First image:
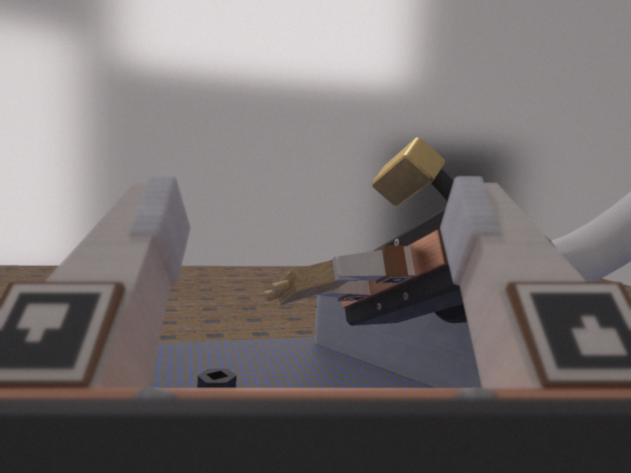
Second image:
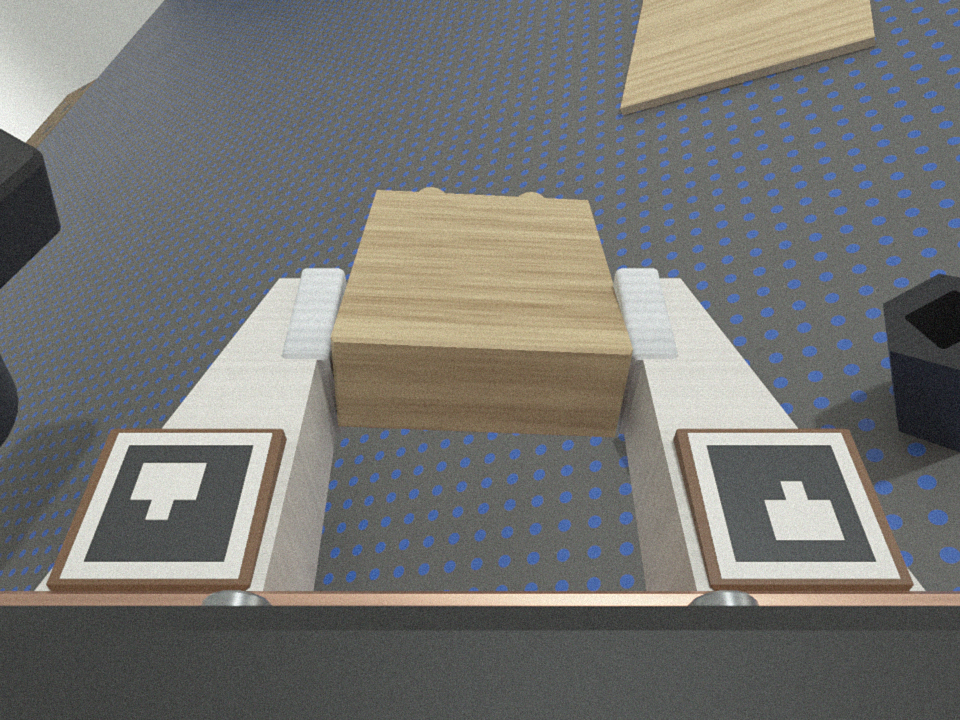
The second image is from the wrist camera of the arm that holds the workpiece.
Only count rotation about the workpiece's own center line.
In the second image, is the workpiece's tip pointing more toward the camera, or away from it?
Away
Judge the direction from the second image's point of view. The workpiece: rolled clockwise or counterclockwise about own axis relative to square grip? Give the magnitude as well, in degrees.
3° clockwise
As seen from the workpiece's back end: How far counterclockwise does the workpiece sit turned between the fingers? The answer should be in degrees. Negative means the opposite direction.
-3
